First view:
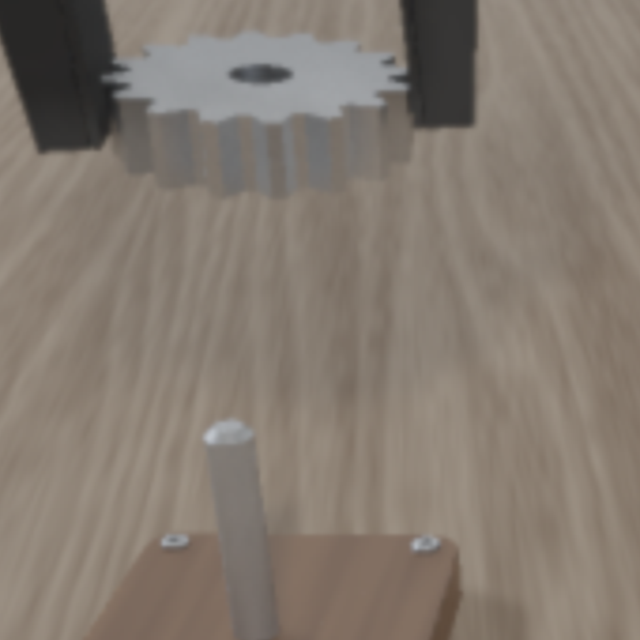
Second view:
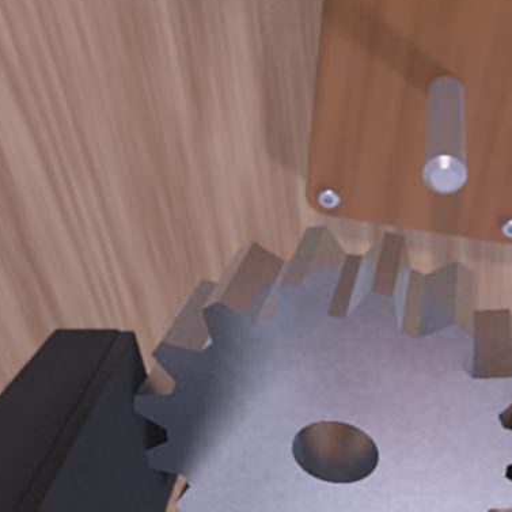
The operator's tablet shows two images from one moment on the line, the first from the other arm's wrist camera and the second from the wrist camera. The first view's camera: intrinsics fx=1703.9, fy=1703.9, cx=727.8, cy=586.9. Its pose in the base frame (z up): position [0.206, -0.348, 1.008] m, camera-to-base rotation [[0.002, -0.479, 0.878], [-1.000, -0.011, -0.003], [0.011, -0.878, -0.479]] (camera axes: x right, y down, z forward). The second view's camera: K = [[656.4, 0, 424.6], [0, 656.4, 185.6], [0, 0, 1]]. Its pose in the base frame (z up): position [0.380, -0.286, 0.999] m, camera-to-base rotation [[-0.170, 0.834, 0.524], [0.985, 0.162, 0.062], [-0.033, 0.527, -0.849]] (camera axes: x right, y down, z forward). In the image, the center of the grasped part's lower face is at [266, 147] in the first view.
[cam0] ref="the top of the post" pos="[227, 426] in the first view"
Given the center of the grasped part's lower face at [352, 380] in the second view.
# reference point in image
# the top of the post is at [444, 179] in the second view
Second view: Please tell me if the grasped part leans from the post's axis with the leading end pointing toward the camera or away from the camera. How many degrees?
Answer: 4.9° away
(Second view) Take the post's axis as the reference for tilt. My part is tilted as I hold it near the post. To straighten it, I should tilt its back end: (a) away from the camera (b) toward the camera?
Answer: a
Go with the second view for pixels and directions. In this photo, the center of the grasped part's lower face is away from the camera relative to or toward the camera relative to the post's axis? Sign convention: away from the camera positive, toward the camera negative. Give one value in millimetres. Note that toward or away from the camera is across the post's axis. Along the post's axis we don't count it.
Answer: +3.3
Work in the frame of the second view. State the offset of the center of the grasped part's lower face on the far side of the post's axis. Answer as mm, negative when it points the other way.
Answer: +3.3
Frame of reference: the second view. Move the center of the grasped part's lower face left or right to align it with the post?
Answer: right
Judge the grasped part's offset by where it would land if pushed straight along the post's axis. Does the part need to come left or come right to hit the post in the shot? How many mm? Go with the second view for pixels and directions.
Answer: Right, 9.6 mm
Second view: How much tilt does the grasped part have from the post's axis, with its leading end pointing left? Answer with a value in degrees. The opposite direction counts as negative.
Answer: -2.7
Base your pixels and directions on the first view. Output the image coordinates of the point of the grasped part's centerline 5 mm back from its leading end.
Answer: [263, 110]
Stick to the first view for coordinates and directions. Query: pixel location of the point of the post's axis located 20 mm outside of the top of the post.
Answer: [209, 293]
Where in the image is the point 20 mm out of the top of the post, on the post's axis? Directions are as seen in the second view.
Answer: [443, 256]
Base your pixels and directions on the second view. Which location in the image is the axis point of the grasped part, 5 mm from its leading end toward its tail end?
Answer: [344, 414]
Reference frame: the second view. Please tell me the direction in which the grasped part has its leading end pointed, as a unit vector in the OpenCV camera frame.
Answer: [0.07, -0.45, 0.89]
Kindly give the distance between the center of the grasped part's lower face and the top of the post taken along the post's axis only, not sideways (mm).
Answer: 39.4
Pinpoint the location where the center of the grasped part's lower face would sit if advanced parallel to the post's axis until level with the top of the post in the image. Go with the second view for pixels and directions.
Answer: [383, 191]
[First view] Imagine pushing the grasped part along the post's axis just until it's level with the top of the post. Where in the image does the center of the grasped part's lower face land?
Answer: [298, 415]
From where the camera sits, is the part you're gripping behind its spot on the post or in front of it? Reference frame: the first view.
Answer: Behind
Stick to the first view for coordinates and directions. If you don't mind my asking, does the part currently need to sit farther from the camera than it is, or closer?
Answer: closer
